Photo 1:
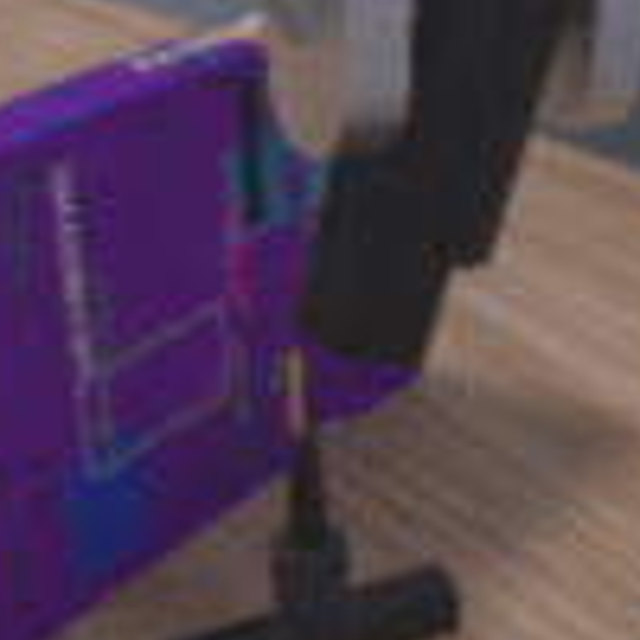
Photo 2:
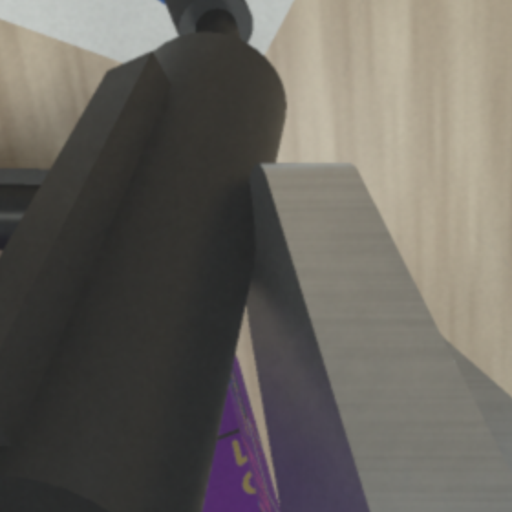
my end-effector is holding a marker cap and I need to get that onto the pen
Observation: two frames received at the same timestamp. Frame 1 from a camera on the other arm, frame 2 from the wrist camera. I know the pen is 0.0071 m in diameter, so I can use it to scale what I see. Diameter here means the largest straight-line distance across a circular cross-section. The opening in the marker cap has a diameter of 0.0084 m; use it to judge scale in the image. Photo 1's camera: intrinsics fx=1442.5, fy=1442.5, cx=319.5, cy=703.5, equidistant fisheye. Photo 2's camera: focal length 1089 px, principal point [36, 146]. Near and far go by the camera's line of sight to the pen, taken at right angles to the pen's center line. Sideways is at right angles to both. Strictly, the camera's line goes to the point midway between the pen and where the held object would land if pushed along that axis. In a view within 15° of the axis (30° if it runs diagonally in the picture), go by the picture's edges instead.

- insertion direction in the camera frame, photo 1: [0.03, 0.76, 0.66]
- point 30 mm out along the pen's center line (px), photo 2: [340, 319]
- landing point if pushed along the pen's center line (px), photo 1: [358, 434]
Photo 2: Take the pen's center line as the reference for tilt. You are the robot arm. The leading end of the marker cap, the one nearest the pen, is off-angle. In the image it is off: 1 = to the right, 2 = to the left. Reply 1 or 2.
1
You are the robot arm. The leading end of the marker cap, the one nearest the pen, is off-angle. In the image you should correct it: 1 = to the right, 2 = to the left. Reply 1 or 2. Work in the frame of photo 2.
2
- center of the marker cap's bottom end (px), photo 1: [357, 340]
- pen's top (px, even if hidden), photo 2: [237, 78]
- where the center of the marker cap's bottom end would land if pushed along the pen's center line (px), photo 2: [192, 54]
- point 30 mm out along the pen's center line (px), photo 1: [290, 58]
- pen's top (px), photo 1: [304, 434]
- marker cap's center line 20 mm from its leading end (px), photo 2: [152, 258]
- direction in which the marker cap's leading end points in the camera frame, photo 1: [-0.25, 0.81, 0.53]
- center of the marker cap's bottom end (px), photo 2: [208, 102]
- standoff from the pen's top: 0.81 cm
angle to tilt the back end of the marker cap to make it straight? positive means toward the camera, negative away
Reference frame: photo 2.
-8°
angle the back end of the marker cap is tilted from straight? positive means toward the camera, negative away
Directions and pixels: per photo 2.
+8°
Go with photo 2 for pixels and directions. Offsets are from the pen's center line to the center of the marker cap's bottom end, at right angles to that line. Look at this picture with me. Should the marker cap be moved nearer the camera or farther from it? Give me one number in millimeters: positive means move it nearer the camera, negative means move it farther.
-3.3 mm
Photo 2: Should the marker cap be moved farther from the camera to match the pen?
Yes
